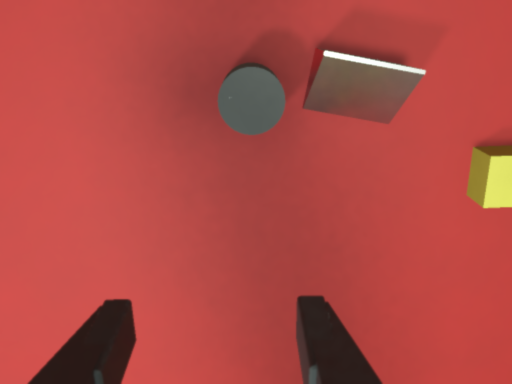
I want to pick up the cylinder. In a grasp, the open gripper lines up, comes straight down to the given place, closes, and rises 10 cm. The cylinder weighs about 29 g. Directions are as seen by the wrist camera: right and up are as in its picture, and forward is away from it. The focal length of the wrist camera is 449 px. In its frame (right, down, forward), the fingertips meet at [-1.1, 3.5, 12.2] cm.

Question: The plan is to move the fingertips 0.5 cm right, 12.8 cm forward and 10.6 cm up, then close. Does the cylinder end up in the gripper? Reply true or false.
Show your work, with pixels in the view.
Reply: Open fingertips: [204, 64] and [283, 63]
Their height above the table: 1.8 cm
Way in: clear.
The fingers overlap it by 1.2 cm from their tips.
They meet a corner or a slope.
That's too steep for friction to hold.
Answer: false

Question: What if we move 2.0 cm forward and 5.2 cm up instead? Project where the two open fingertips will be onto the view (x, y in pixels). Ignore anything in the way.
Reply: [151, 136] and [290, 134]

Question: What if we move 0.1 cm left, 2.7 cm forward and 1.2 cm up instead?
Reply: [154, 261] and [286, 259]

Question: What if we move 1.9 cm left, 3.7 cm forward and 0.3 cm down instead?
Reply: [109, 299] and [234, 297]

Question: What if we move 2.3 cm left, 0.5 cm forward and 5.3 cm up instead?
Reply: [58, 127] and [214, 125]
